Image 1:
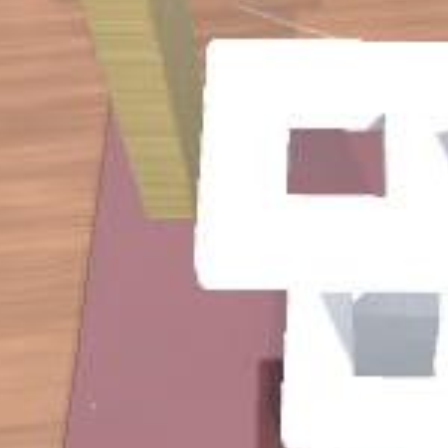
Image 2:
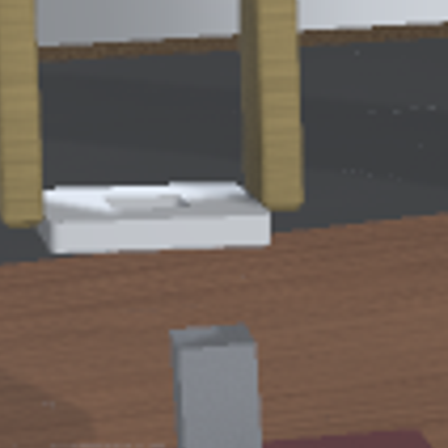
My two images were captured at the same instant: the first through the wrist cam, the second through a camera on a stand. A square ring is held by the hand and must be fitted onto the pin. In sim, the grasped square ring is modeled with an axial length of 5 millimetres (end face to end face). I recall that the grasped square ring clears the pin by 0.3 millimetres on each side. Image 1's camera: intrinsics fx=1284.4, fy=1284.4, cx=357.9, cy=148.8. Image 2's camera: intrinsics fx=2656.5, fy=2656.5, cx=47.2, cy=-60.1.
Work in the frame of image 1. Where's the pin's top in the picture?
[397, 274]
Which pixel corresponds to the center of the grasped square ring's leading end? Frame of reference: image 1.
[335, 170]
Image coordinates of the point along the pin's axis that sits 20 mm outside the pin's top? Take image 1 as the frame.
[399, 214]
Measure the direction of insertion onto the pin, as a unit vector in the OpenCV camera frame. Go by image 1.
[0.01, 0.45, 0.89]
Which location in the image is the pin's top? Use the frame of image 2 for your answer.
[212, 336]
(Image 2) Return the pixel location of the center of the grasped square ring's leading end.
[147, 232]
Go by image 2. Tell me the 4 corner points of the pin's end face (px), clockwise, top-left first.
[169, 330], [244, 323], [255, 343], [178, 349]
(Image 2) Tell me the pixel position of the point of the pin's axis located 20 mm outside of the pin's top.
[204, 210]
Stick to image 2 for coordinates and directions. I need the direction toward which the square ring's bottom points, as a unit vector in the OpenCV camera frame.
[0.02, 1.00, 0.06]
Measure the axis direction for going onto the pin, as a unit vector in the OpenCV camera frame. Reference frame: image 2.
[0.07, 0.99, 0.11]
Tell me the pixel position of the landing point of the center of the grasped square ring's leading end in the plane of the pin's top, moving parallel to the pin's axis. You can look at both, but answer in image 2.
[153, 328]
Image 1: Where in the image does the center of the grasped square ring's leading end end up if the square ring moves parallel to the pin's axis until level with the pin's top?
[338, 218]
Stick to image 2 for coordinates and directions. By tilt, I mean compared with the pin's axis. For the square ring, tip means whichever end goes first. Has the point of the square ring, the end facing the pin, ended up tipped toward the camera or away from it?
Toward the camera
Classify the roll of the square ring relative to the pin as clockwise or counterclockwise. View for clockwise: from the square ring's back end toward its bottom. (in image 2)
counterclockwise
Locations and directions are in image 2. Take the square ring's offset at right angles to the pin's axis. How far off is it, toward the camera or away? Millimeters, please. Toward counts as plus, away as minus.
-7.1 mm
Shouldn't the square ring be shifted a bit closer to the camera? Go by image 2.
Yes
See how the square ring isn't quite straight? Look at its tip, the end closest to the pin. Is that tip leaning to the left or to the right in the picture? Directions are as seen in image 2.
Left
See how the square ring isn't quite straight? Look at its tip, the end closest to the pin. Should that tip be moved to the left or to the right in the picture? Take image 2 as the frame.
Right
